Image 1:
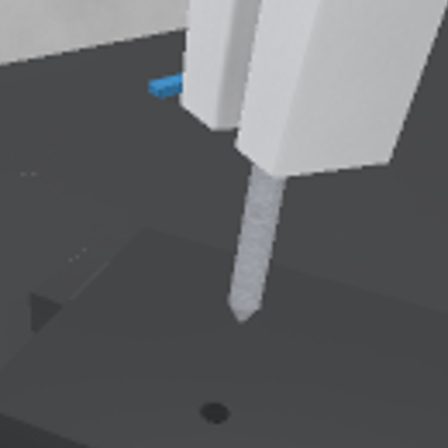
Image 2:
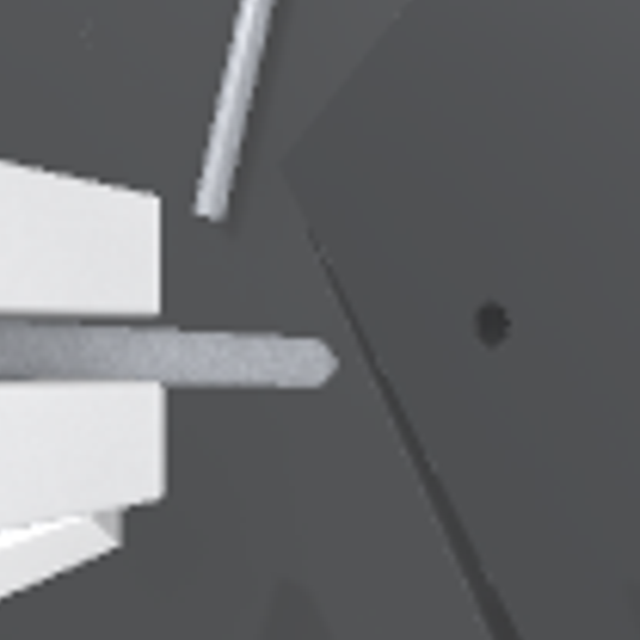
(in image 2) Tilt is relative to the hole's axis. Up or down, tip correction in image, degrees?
Up 2°
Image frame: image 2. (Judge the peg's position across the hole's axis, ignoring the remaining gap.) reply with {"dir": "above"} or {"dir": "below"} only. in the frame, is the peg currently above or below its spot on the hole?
{"dir": "below"}
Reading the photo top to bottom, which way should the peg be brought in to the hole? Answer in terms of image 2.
Toward the top
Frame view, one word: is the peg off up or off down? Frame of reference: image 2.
down
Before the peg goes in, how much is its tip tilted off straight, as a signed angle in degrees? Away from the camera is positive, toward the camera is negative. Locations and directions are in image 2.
+5°
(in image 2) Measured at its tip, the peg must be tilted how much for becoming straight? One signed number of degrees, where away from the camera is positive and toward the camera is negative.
-5°
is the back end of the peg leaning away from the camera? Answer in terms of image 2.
no
